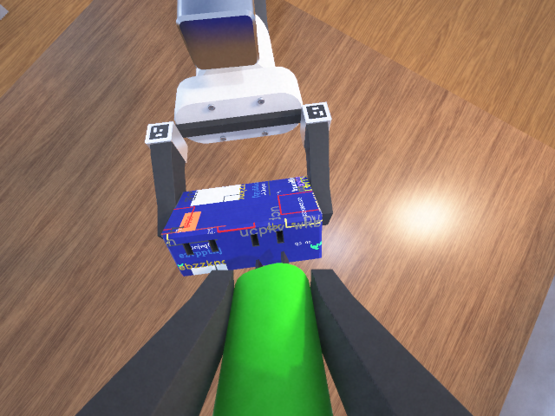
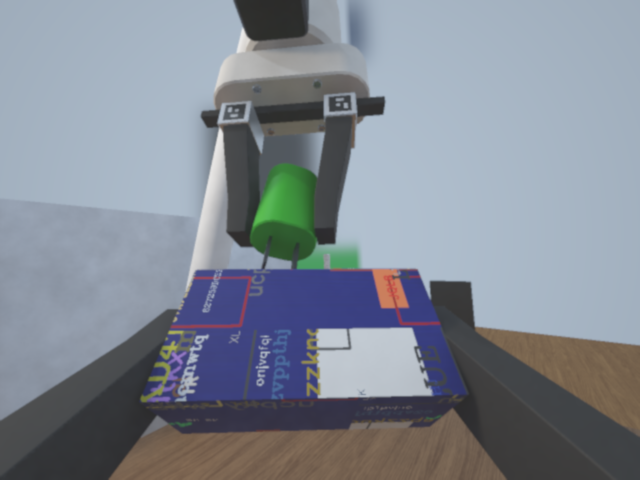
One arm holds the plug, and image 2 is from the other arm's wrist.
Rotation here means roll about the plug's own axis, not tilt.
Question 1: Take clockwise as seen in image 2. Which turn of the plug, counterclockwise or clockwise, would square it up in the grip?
Counterclockwise
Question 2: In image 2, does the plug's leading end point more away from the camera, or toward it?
Toward
